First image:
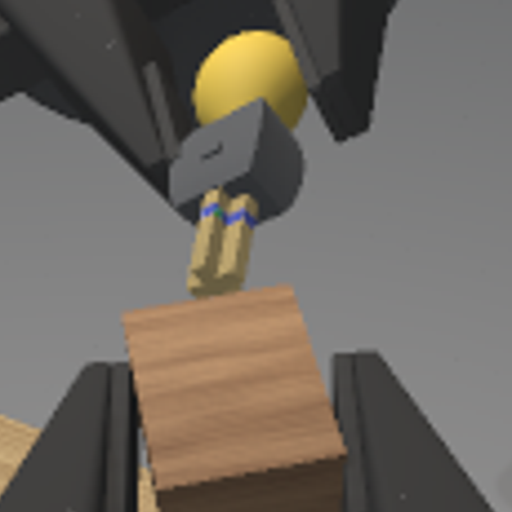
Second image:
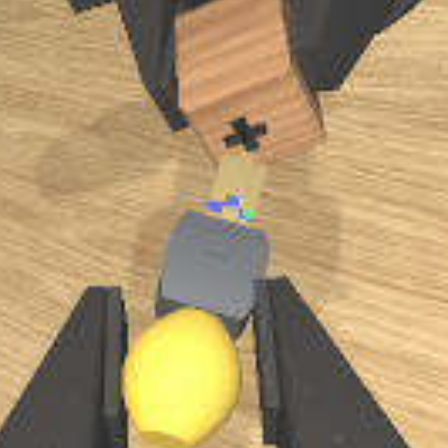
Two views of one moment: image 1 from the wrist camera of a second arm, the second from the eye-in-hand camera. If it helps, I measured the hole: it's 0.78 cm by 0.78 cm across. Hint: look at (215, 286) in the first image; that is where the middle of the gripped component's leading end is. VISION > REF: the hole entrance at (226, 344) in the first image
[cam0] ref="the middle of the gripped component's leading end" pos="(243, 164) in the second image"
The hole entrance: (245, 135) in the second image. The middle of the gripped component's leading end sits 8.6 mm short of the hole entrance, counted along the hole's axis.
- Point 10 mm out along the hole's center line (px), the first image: (211, 287)
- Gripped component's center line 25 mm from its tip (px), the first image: (239, 159)
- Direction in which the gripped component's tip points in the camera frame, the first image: [-0.09, 0.78, -0.62]
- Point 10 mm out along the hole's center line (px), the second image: (249, 175)
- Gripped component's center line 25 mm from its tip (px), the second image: (207, 290)
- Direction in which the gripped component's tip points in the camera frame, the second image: [0.23, -0.86, 0.46]
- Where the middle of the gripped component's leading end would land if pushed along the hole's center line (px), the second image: (240, 129)
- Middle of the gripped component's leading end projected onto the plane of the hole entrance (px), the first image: (228, 336)
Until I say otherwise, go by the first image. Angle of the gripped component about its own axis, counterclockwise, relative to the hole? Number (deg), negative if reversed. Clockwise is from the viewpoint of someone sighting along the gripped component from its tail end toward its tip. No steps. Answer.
-34
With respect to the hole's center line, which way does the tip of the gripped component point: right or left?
Left
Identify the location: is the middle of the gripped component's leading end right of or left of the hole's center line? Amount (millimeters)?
0.5 mm right
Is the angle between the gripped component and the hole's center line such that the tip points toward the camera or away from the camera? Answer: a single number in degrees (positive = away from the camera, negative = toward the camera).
-4
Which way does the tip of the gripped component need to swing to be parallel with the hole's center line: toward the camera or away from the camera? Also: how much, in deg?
4 deg away
